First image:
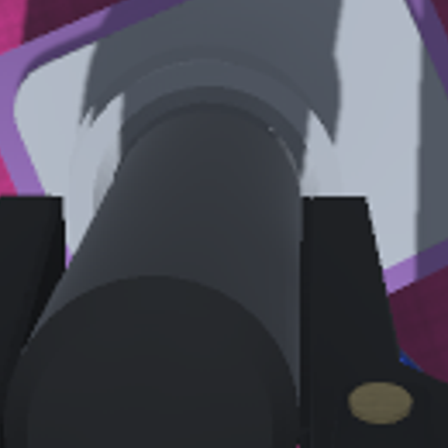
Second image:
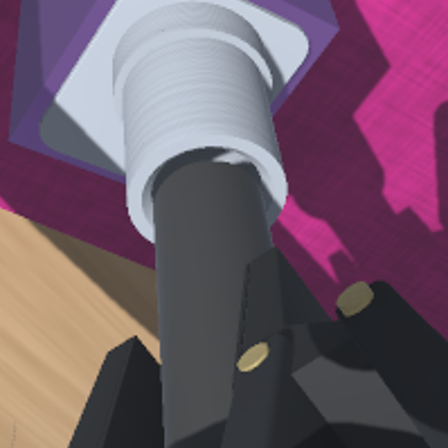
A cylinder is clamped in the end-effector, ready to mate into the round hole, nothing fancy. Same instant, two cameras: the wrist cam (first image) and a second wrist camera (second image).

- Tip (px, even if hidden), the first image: [207, 202]
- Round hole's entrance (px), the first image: [206, 199]
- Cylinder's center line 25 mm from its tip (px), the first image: [194, 251]
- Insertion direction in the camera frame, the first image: [-0.11, 0.12, 0.99]
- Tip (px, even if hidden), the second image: [208, 201]
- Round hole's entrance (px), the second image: [208, 197]
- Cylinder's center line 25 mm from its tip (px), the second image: [218, 278]
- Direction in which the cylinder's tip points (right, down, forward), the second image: [-0.18, -0.46, 0.87]
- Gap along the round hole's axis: 1.4 mm
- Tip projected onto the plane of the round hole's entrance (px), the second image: [207, 196]
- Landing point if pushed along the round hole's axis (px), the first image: [206, 201]
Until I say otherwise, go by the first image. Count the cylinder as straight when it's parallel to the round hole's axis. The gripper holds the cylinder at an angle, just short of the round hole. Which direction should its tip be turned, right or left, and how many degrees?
Left, 4 degrees
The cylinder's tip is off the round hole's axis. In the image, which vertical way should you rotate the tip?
Down
